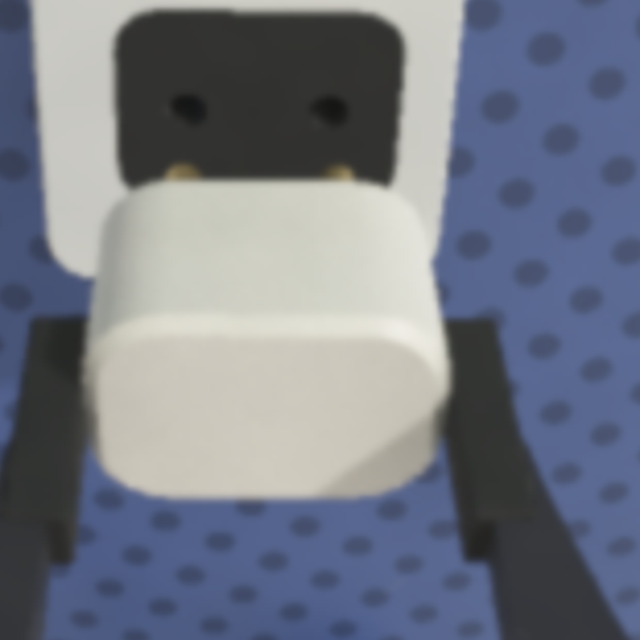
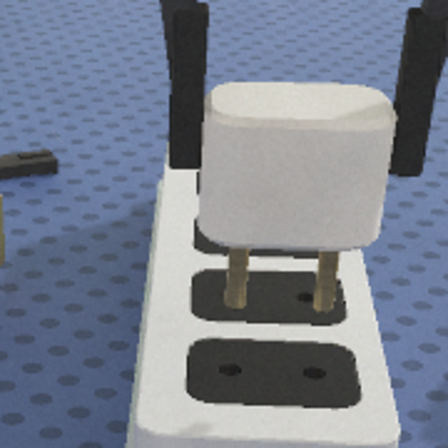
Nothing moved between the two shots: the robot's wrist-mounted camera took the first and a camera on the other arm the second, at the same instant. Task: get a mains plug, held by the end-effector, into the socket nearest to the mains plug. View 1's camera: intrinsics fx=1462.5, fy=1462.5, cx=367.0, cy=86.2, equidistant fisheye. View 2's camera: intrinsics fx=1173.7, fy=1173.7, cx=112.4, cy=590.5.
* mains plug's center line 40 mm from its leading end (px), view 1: [265, 398]
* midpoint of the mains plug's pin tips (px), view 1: [259, 178]
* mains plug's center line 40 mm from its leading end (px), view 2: [297, 118]
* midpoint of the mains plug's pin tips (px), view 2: [278, 307]

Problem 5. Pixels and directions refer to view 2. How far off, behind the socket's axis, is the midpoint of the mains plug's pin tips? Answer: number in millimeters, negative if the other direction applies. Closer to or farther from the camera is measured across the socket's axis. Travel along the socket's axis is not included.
0
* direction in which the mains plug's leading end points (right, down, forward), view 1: [-0.07, -0.52, 0.85]
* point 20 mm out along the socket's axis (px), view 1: [260, 198]

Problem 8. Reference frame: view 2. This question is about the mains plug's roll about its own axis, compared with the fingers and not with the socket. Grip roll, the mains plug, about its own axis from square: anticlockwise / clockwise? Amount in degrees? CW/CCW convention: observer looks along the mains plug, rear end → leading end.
0 degrees
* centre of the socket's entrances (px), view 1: [258, 112]
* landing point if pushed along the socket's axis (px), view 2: [272, 371]
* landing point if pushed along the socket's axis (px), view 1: [258, 112]
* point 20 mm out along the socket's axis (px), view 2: [280, 288]
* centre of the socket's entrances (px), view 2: [272, 371]
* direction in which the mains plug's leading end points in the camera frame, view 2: [-0.01, 0.78, 0.63]
